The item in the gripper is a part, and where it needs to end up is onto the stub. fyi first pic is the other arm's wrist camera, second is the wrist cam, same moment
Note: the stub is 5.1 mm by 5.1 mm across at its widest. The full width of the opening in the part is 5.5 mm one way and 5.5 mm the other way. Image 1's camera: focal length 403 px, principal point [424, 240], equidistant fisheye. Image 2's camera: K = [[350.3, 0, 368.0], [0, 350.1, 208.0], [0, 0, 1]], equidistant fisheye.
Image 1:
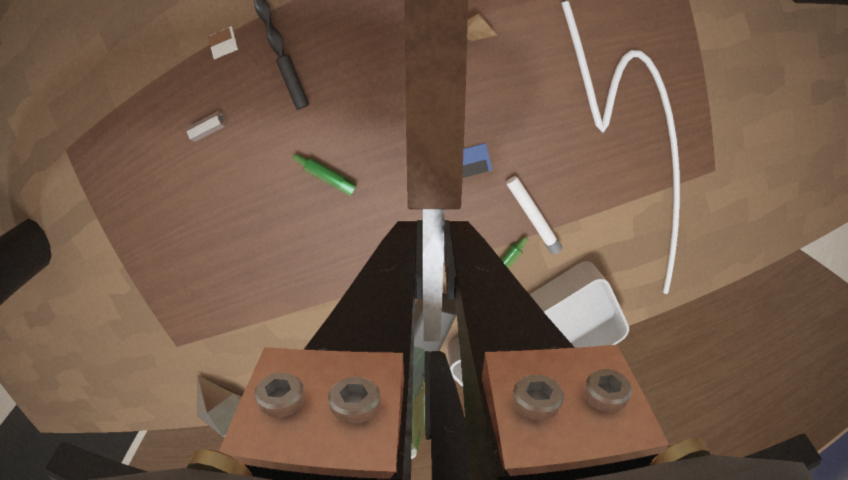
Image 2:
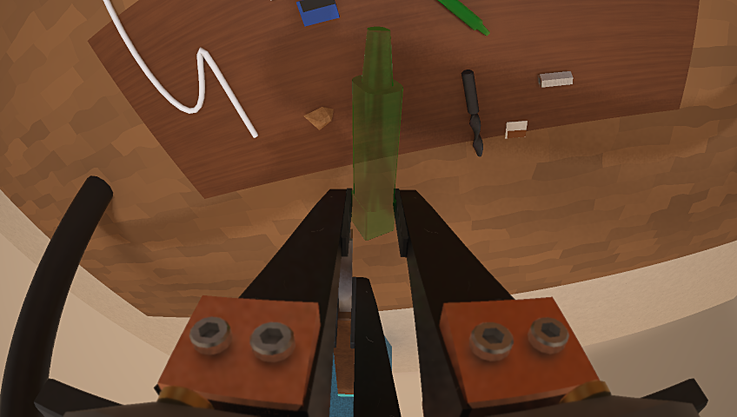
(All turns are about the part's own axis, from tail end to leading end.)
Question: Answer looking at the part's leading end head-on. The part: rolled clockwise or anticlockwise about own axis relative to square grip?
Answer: clockwise
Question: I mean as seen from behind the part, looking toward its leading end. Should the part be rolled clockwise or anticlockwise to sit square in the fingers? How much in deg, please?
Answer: clockwise, 27.6°
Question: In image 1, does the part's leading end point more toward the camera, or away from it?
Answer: toward
